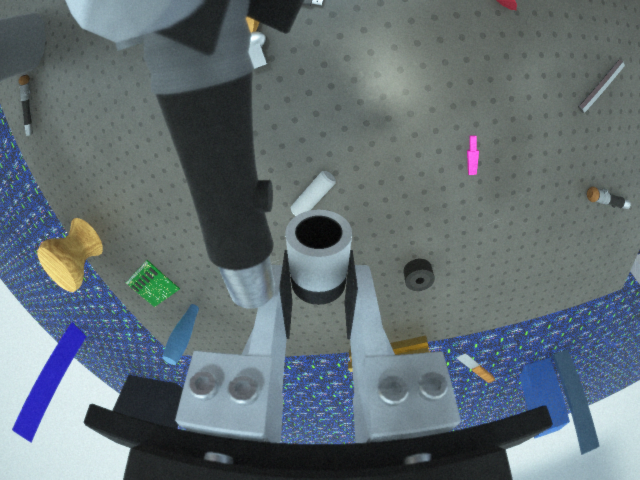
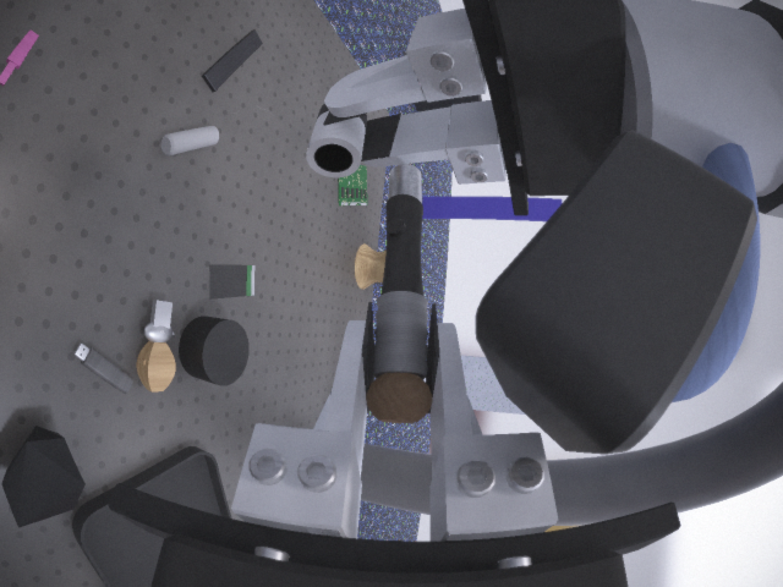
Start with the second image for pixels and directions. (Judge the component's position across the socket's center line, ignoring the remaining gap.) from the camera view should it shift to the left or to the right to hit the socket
to the left
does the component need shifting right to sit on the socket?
no
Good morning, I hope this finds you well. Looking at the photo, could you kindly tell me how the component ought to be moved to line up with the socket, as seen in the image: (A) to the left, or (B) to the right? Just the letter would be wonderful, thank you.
A
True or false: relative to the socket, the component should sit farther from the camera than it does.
False
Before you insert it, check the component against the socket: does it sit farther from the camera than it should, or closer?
Farther
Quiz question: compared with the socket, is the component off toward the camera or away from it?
Away from it
